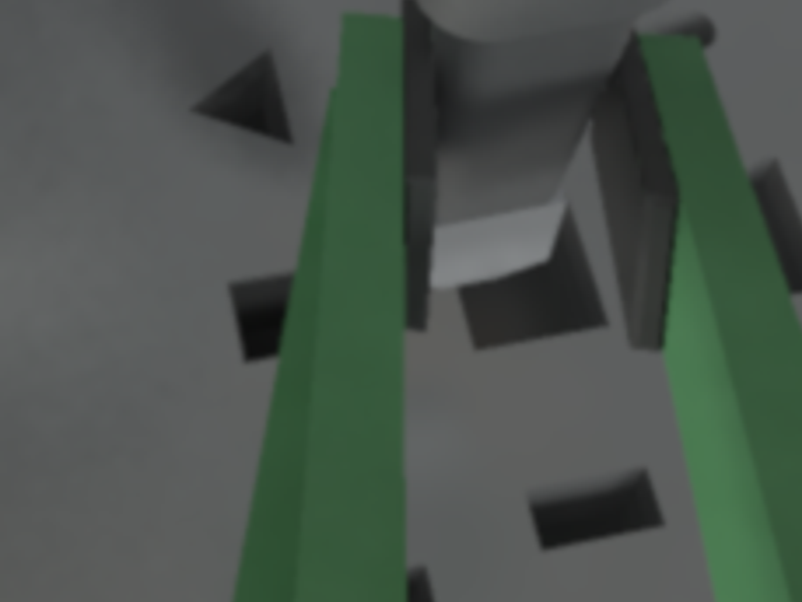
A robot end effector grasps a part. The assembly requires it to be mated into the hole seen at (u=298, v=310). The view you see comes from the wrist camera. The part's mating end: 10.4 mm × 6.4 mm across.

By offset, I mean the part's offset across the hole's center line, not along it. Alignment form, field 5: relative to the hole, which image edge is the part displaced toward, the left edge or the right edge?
Right edge
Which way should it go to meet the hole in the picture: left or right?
Left
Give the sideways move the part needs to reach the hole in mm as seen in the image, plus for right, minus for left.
-12.6 mm
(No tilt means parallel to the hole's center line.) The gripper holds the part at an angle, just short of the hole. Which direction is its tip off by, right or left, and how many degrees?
Right, 1.6 degrees
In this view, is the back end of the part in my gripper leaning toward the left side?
Yes
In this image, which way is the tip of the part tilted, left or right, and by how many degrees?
Right, 1.6 degrees
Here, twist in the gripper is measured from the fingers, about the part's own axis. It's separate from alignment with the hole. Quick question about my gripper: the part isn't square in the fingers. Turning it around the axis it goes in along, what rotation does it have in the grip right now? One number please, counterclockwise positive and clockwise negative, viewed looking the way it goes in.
17.8°
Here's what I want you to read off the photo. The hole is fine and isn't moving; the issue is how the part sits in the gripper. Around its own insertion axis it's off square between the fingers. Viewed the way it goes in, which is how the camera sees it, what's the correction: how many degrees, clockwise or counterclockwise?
17.8 degrees clockwise
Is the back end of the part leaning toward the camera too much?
No
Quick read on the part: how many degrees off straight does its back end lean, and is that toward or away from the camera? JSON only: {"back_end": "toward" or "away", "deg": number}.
{"back_end": "away", "deg": 1.6}
